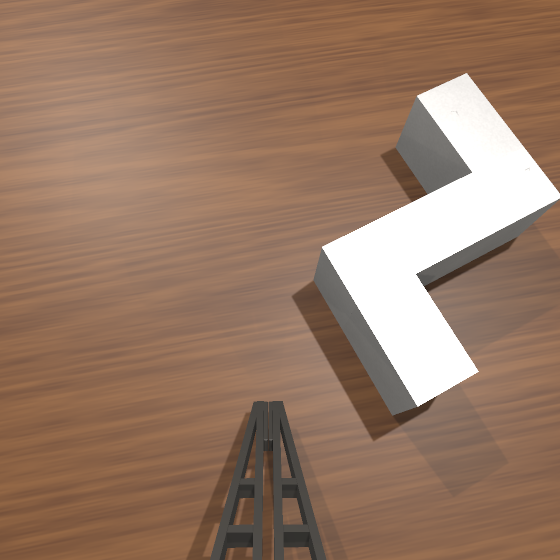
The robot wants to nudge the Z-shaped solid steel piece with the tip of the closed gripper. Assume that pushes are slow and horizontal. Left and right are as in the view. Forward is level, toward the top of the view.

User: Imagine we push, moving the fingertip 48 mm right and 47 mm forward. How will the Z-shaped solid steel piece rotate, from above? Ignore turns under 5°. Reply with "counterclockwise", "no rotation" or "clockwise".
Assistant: no rotation
